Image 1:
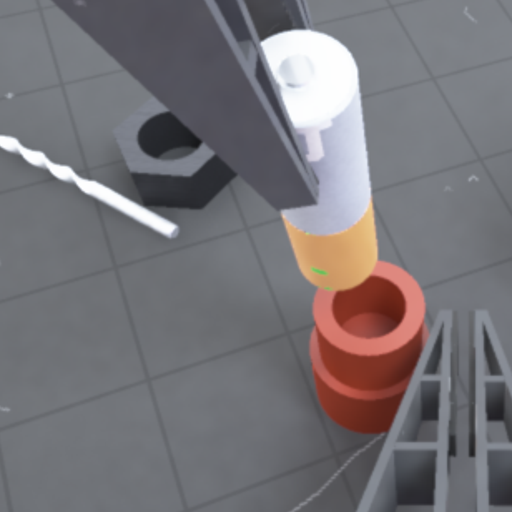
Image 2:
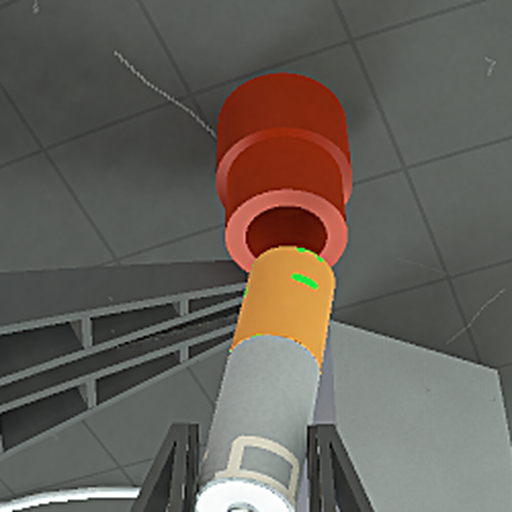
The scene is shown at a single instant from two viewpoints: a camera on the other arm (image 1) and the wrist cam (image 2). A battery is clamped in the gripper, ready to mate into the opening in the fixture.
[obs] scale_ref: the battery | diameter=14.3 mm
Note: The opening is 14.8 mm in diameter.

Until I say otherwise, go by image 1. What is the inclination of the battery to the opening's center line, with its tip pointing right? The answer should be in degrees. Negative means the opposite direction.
3
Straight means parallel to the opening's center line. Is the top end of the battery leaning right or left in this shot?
Left.
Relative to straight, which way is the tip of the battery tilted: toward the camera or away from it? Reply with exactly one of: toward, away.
away
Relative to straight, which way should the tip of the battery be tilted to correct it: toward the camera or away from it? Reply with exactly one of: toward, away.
toward
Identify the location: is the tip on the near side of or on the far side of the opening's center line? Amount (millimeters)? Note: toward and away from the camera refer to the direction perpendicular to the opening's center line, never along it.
Far side, 1 mm
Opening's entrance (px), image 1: (369,306)
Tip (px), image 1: (337,254)
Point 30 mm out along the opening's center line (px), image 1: (366,212)
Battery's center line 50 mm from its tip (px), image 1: (298,76)
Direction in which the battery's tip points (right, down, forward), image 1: [-0.03, 0.34, 0.94]
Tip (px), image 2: (292,278)
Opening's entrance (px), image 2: (286,237)
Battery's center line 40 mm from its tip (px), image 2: (255,458)
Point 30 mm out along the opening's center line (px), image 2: (290,358)
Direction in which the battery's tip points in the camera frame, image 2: [0.17, -0.75, 0.64]
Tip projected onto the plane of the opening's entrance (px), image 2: (289,214)
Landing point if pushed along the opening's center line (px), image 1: (342,303)
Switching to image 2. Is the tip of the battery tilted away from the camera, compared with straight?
Yes
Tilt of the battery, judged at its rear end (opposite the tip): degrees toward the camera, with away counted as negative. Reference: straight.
3°
